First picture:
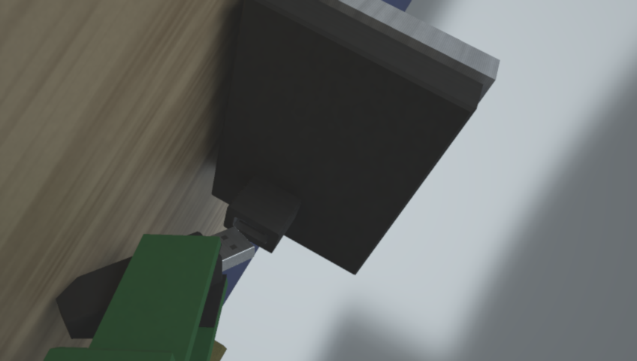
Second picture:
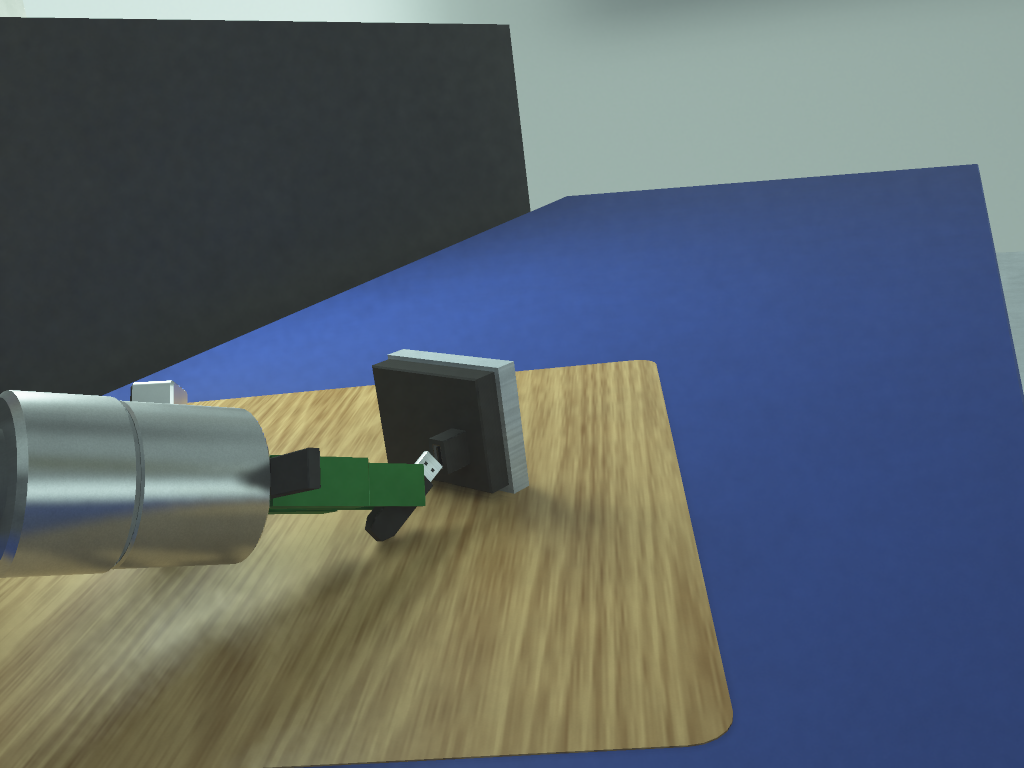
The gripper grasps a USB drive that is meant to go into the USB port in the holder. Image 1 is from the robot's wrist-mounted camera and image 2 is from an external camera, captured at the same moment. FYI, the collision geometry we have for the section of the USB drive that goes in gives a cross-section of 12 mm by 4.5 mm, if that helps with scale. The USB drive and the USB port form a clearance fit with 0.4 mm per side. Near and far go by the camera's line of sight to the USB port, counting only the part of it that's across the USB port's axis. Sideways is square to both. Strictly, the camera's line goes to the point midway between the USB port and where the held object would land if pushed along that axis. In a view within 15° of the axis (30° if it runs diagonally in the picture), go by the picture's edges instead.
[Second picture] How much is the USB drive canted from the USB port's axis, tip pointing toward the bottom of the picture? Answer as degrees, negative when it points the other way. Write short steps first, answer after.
Tip at (433, 459)
50 mm back along its center line: (376, 532)
If it were straight, that would be at (361, 493)
The difference has a component of 41.8 px toward the bottom of the picture
At about 2.01 px/mm, that's 41.8 / 2.01 = 20.8 mm
Its rear end leans asin(20.8 / 50) = 25° that way, so its tip points toward the top of the picture
So: -25

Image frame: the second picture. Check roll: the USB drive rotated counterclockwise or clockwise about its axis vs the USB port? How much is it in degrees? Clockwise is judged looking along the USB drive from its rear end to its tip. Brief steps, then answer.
Across its tip, its midline runs from (426, 451) to (440, 466)
Matched to the USB port, that would run from (428, 451) to (438, 466)
So it's rolled about 18° counterclockwise
So: counterclockwise, 18 degrees

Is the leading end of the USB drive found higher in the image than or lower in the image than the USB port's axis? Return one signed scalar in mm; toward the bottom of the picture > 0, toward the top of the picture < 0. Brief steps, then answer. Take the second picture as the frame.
Tip at (433, 459), USB port at (438, 456)
Gap along the axis ≈ 4.1 mm
Pushed straight in, it lands at (439, 456)
Its miss has a component of 0.0 px toward the top of the picture
Scale that way ≈ 1.89 px/mm
Offset = 0.0 / 1.89 = 0.0 mm
So: 0.0

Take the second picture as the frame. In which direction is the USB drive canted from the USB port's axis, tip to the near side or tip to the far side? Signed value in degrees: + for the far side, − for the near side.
-15
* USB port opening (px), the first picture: (250, 230)
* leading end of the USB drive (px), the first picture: (244, 241)
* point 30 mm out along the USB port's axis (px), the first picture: (195, 304)
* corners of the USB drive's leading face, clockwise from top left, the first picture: (234, 225), (255, 246), (254, 257), (234, 236)
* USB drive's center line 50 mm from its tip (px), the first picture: (73, 314)
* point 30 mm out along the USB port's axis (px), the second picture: (396, 476)
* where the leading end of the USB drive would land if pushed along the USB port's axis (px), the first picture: (250, 232)

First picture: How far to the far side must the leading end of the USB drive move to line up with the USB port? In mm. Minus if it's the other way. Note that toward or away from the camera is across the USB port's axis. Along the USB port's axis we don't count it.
-0.7

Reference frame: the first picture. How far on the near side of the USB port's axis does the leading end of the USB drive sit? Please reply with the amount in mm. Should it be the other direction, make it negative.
-0.7

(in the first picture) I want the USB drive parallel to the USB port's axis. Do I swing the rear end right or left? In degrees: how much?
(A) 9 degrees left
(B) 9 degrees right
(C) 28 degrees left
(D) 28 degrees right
D

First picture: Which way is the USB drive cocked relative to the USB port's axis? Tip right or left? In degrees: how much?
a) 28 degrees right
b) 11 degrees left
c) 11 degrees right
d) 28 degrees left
a
